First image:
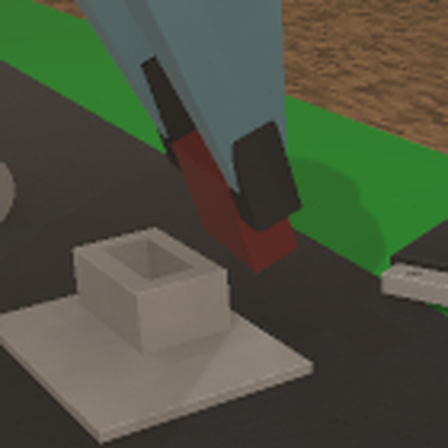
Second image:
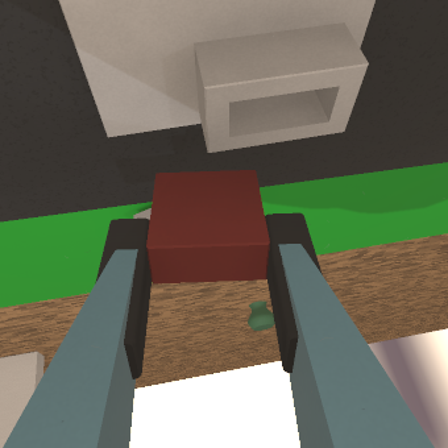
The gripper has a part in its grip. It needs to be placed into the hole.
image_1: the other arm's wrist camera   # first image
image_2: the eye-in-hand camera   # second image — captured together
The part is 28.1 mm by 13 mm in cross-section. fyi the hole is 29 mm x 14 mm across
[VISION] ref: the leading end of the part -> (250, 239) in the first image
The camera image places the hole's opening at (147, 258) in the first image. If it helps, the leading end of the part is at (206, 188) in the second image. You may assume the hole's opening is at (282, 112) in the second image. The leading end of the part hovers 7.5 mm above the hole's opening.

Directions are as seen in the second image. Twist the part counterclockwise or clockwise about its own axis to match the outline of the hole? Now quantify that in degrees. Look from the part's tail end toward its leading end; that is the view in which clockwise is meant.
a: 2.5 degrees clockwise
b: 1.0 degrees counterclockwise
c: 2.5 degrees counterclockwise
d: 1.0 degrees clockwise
c
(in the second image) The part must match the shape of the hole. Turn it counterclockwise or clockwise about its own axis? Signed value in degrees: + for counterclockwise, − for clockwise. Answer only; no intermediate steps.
2.5
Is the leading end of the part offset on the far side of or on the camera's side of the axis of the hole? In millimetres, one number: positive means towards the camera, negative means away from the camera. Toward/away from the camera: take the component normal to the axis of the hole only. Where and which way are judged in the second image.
-14.9
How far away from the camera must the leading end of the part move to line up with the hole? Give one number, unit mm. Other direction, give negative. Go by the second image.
-14.9
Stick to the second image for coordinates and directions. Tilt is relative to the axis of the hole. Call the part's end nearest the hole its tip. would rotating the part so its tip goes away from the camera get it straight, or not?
no
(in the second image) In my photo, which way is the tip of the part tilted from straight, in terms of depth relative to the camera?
Away from the camera
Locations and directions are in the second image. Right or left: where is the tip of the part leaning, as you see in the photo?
right
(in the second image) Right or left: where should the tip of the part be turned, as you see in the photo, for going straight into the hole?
left
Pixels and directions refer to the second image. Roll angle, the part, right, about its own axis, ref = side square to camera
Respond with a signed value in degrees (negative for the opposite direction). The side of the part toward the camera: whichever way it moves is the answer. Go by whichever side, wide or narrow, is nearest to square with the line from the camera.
0.0
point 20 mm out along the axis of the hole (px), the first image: (140, 188)
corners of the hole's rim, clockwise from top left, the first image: (101, 249), (146, 237), (195, 267), (147, 280)
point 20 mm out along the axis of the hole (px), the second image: (304, 173)
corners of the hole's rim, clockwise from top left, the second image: (229, 102), (339, 86), (329, 121), (229, 137)
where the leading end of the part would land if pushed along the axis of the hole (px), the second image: (202, 167)
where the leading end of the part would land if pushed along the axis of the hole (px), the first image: (251, 265)
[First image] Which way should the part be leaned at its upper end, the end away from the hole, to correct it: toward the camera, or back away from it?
Back away from it
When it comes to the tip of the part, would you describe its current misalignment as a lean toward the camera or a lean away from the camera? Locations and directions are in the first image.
Away
